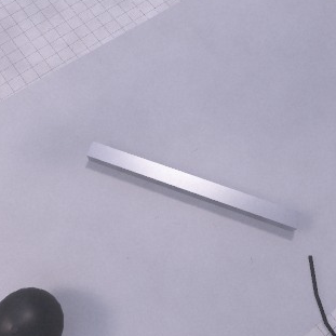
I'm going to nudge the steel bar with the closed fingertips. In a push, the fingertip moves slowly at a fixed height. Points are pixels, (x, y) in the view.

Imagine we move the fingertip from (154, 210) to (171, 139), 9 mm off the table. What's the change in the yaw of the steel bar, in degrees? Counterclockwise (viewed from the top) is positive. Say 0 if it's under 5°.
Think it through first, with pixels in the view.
In the view, it goes mostly up.
The center of mass is at (189, 185).
The push's line passes left of the center of mass.
Pushing up, left of the center of mass, turns it clockwise.
Answer: -30
